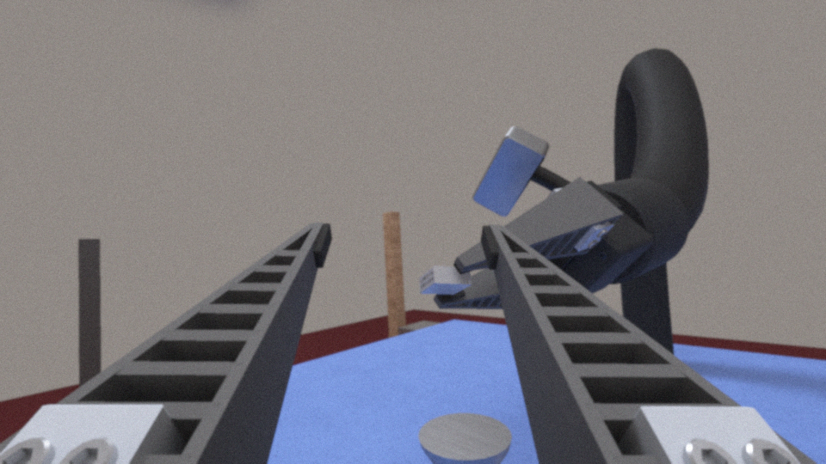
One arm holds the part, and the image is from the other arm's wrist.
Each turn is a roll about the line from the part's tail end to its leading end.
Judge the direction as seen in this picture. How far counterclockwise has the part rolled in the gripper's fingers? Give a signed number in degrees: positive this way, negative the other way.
-22

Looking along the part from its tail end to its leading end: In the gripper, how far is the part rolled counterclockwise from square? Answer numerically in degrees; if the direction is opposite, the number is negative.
22
